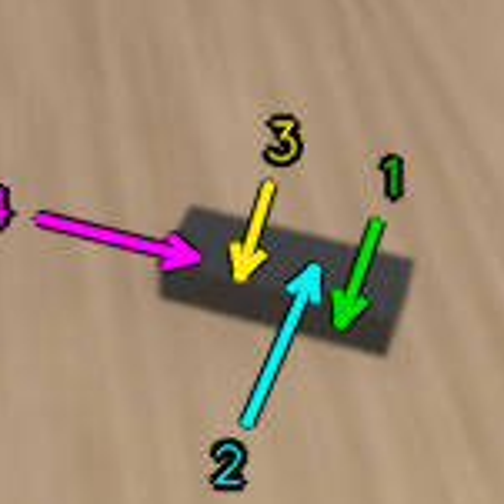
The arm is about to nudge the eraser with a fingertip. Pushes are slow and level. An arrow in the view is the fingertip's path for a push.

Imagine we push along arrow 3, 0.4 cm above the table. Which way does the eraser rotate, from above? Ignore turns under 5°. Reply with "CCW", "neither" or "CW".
CCW
